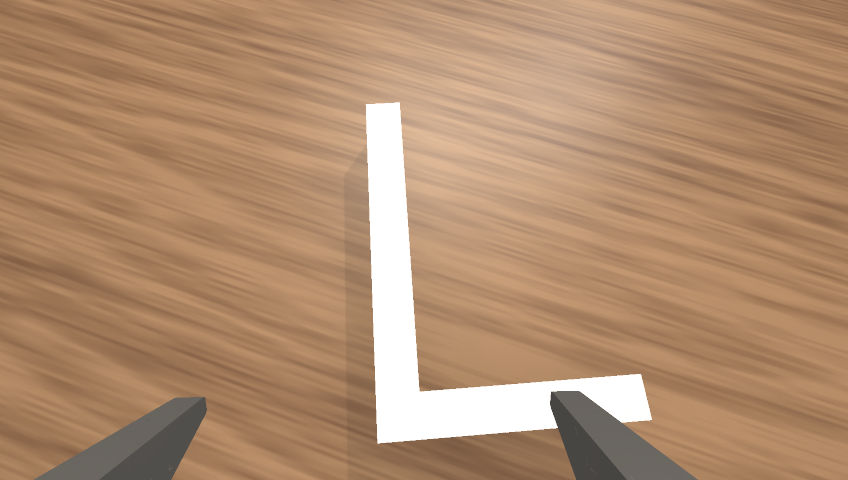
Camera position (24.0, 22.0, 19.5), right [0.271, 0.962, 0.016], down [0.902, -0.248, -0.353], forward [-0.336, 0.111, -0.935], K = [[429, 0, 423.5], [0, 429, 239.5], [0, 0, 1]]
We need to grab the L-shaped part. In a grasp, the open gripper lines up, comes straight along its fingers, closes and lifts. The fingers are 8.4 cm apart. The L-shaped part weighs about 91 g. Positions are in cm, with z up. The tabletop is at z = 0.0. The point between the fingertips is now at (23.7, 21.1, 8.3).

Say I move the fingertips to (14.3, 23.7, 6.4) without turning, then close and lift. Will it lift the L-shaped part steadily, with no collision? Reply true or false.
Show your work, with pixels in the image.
Open fingertips: (273, 114) and (504, 114)
Their height above the table: 6.4 cm
Way in: clear.
Between the pads: nothing. They close 4.3 cm short of it.
Answer: false

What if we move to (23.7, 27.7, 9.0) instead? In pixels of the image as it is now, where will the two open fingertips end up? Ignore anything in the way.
(467, 325) and (807, 320)

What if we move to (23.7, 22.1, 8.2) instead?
(247, 392) and (585, 386)
